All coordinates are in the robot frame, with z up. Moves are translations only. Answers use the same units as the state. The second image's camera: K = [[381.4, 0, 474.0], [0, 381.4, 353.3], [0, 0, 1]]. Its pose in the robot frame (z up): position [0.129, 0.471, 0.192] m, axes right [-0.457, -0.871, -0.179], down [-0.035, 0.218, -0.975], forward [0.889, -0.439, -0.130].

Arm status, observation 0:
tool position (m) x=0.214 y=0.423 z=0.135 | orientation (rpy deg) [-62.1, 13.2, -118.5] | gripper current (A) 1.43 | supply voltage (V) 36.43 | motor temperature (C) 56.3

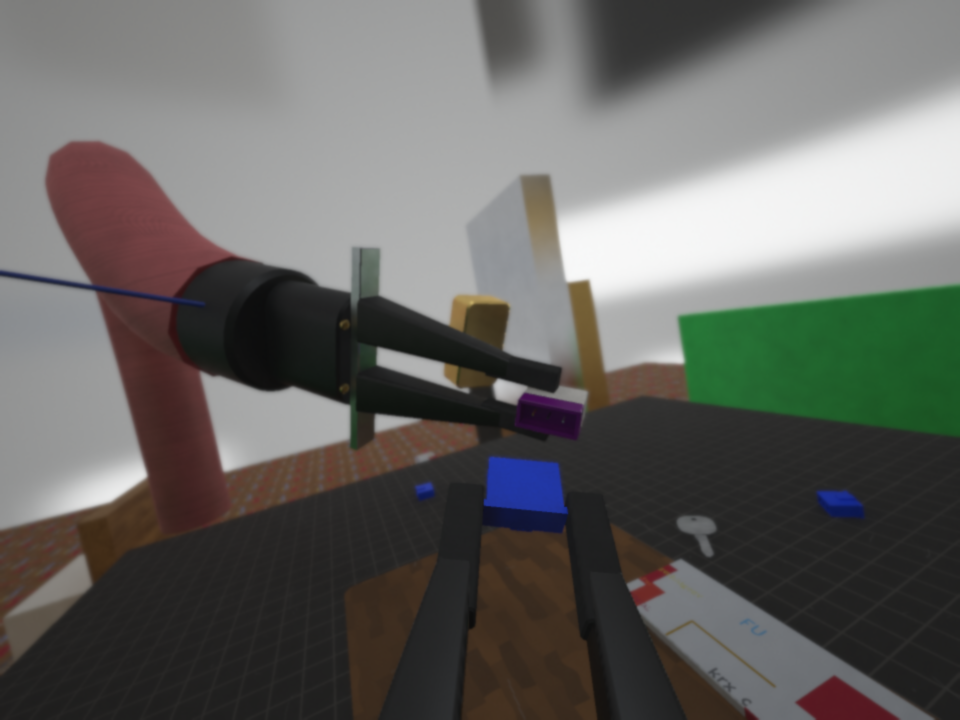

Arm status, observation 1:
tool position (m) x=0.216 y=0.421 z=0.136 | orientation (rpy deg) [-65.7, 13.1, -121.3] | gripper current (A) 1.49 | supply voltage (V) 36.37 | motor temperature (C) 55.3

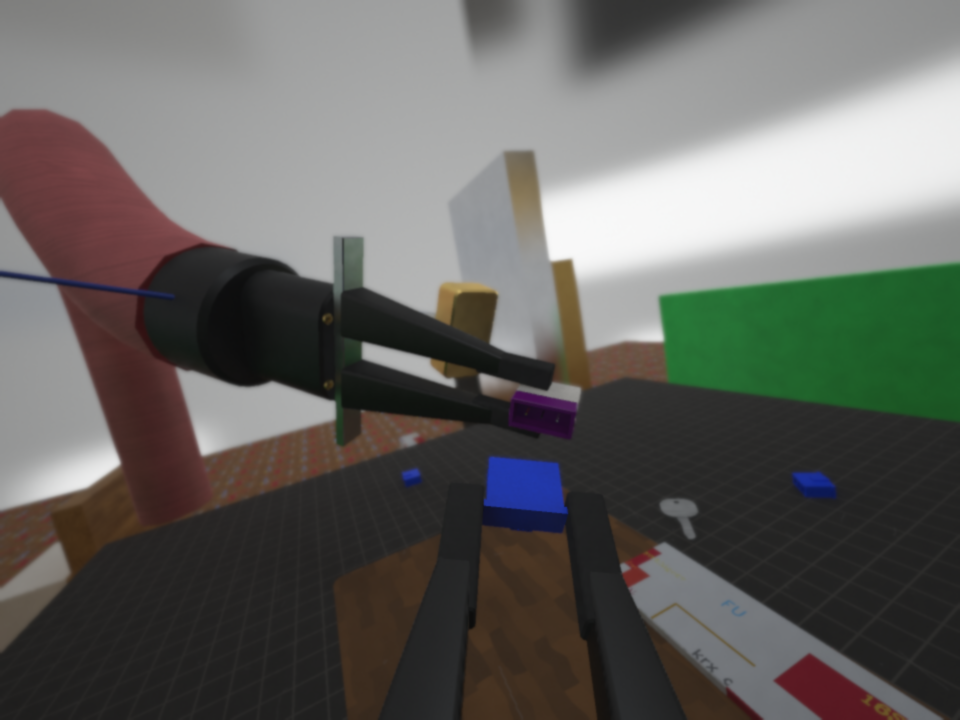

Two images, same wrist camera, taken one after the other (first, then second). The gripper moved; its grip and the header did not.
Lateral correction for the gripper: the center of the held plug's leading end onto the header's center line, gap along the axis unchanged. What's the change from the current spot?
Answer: x=-0.001 y=0.000 z=0.002
